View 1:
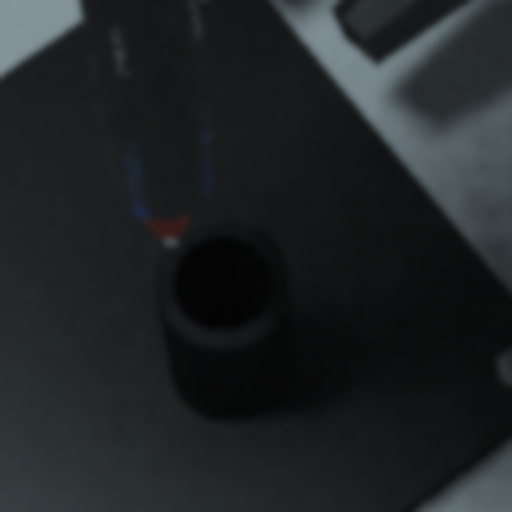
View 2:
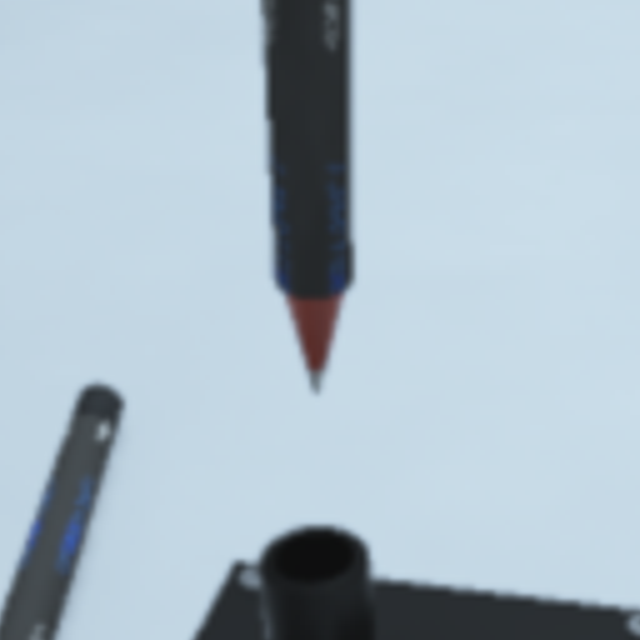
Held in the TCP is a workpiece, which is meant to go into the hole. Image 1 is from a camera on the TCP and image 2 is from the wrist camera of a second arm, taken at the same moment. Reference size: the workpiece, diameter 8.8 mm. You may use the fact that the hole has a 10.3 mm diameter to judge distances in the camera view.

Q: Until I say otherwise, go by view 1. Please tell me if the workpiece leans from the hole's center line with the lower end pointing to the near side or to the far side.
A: near side
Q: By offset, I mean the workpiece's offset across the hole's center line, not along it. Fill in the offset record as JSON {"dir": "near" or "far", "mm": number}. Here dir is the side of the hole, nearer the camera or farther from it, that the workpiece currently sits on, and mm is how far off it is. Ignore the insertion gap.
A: {"dir": "near", "mm": 2}
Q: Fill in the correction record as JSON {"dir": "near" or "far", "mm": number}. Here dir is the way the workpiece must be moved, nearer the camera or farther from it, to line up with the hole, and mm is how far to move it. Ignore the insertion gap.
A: {"dir": "far", "mm": 2}
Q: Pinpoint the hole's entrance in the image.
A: [222, 283]
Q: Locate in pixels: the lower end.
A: [171, 242]
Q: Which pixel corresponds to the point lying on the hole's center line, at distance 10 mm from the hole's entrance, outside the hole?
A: [219, 252]
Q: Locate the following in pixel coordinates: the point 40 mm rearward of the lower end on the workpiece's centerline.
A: [144, 42]
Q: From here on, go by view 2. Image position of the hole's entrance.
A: [314, 556]
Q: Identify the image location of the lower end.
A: [317, 392]
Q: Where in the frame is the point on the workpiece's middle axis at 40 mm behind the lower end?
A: [308, 63]
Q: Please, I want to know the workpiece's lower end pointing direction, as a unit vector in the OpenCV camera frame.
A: [-0.04, 0.80, 0.60]
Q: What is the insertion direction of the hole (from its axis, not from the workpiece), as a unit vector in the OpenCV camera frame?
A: [0.02, 0.83, 0.55]
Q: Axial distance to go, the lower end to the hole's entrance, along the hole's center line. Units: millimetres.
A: 21 mm
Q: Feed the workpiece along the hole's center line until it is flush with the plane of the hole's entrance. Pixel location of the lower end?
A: [328, 533]
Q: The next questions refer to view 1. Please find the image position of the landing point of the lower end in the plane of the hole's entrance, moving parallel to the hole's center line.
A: [181, 307]
